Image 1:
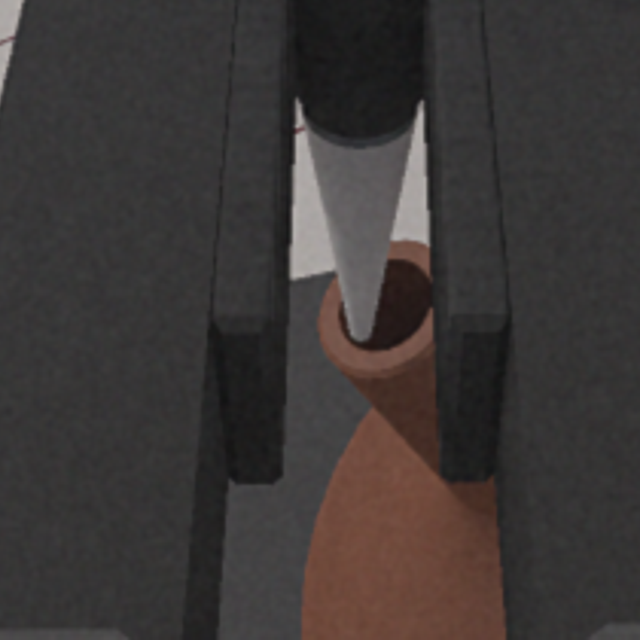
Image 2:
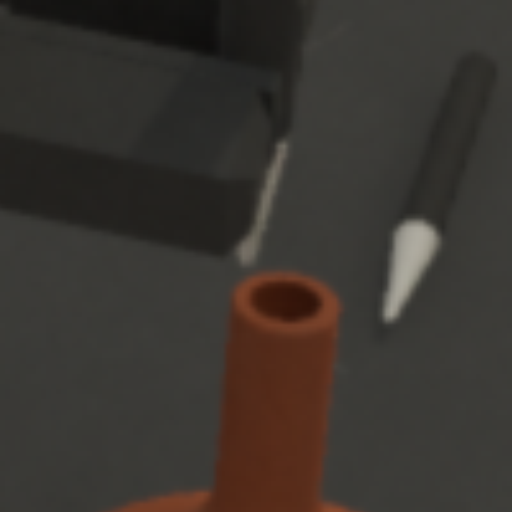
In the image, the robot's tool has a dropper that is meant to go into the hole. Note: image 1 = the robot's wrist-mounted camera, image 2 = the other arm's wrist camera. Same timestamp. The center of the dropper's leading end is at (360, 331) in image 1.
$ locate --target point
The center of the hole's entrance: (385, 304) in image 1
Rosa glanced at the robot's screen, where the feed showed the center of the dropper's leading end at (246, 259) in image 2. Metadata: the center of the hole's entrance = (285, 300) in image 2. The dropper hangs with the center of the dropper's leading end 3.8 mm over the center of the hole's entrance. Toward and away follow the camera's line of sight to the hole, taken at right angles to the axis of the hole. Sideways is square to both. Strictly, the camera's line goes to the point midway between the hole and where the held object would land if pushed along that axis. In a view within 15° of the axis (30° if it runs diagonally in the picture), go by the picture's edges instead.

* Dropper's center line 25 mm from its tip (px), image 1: (359, 69)
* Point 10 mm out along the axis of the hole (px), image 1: (323, 228)
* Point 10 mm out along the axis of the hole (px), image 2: (293, 213)
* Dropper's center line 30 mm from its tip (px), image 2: (256, 76)
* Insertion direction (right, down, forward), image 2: [-0.07, 0.83, 0.56]
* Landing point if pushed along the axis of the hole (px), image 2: (243, 292)
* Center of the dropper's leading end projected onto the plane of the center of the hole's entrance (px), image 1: (384, 359)

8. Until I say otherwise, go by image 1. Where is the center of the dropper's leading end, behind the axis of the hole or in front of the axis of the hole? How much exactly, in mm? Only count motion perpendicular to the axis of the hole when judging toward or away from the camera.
In front, 3.4 mm

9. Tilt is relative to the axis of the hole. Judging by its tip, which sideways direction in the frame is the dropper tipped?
Left

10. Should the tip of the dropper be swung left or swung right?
It should be swung right.

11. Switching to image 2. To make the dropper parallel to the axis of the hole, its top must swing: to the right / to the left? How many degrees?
Right, 1°

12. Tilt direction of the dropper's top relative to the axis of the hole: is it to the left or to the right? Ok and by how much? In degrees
Left, 1°

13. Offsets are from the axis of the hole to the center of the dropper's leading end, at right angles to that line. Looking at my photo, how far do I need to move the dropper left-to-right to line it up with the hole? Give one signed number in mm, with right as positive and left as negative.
+4.1 mm

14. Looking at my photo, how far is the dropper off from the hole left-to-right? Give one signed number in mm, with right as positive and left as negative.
-4.1 mm
